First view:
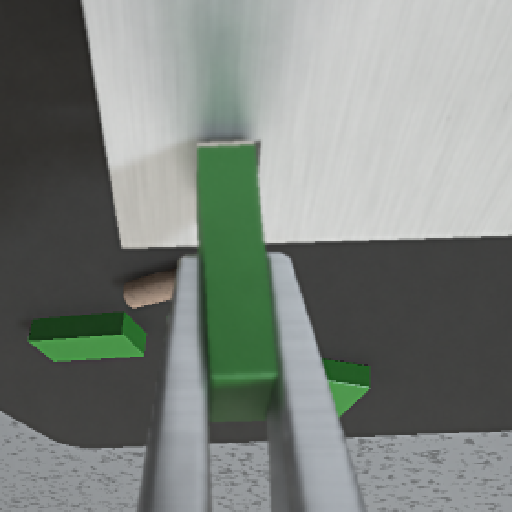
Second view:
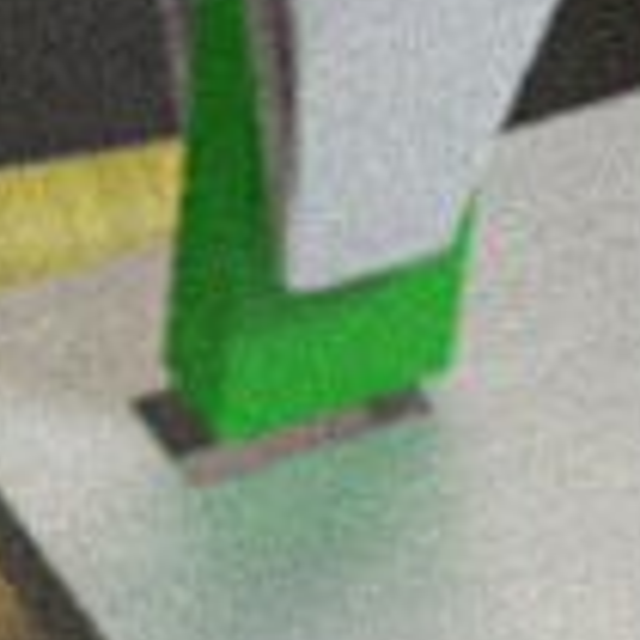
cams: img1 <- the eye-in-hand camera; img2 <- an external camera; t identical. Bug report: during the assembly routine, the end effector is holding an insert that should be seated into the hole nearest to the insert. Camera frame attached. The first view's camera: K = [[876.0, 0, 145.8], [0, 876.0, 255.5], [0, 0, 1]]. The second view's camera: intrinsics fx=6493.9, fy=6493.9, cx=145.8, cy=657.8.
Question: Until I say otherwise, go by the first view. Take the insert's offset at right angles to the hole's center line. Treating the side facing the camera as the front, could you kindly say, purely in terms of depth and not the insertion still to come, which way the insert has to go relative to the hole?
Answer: Toward the back

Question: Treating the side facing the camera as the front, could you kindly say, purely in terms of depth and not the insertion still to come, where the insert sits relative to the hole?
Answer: In front of it

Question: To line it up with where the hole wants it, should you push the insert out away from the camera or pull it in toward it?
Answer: Push out
